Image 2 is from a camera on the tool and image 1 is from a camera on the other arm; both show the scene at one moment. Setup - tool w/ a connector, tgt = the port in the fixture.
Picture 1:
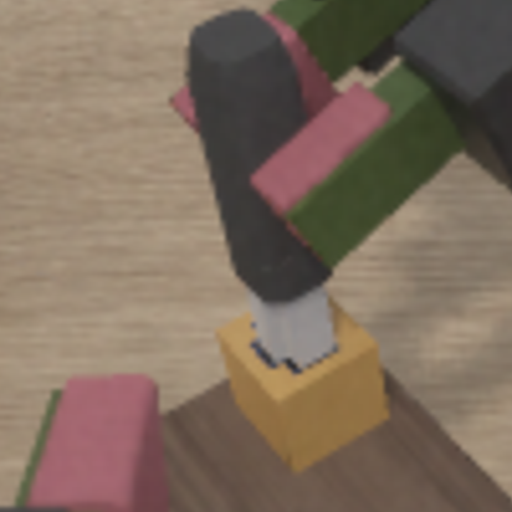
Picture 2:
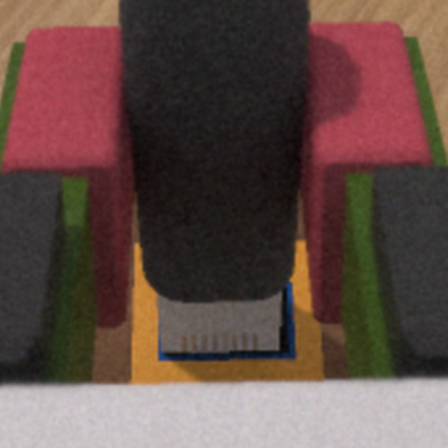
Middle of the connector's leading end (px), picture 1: (298, 338)
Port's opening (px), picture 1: (295, 336)
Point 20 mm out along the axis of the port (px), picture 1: (274, 243)
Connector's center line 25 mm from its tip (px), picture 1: (272, 219)
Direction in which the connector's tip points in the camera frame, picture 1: [0.11, 0.66, 0.74]
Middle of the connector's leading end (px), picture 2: (219, 322)
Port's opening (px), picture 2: (226, 320)
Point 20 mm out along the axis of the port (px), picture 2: (225, 215)
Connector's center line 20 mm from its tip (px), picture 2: (217, 216)
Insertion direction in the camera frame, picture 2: [0.01, 0.64, 0.77]
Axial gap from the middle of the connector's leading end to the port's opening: 0.1 mm
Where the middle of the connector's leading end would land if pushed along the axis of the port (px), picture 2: (219, 322)
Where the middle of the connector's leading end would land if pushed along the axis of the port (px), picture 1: (298, 338)
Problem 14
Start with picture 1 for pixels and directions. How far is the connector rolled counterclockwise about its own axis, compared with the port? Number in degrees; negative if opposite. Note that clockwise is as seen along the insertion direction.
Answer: 0
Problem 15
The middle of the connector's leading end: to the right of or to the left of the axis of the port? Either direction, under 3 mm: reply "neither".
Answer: neither
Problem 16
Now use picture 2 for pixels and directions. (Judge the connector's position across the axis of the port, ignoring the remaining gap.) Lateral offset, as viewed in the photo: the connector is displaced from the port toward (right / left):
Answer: Left
